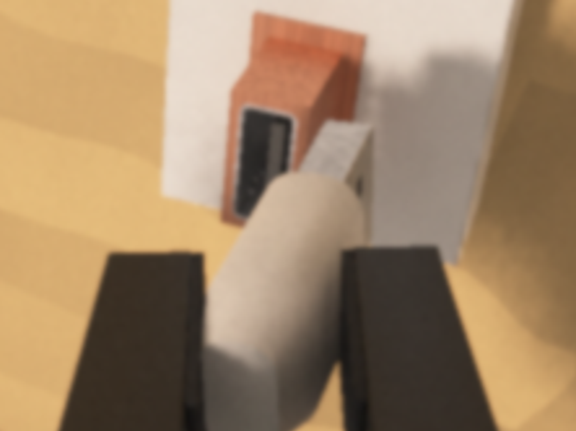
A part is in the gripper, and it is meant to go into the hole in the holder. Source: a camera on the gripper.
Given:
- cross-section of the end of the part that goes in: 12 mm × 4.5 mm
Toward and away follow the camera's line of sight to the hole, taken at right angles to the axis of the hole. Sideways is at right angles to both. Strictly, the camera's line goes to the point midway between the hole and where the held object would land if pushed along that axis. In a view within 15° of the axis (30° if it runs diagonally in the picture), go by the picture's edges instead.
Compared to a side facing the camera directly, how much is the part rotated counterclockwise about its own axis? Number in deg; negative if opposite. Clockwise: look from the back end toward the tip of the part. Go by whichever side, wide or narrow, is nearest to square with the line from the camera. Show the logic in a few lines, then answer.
Across its tip, its midline runs from (326, 177) to (373, 182)
Square to the camera, that would run from (328, 168) to (371, 190)
So it's rolled about 24° counterclockwise
Final answer: 24
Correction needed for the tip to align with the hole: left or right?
left
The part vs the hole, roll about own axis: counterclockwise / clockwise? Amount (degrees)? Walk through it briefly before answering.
Across its tip, its midline runs from (326, 177) to (373, 182)
Matched to the hole, that would run from (326, 174) to (373, 185)
So it's rolled about 8° counterclockwise
Final answer: 8° counterclockwise
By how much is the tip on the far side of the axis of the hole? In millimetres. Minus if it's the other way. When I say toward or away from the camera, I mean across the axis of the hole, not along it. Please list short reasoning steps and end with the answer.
Tip at (350, 179), hole at (263, 167)
Gap along the axis ≈ 7.7 mm
Pushed straight in, it lands at (369, 141)
Its miss has a component of 74.8 px closer to the camera
Scale that way ≈ 8.59 px/mm
Offset = 74.8 / 8.59 = 8.7 mm
Final answer: -8.7
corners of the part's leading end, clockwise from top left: (325, 119), (374, 124), (373, 237), (327, 232)
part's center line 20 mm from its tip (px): (290, 298)
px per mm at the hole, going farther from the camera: 8.3
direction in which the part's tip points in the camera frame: [0.29, -0.57, 0.77]
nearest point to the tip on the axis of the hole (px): (240, 205)
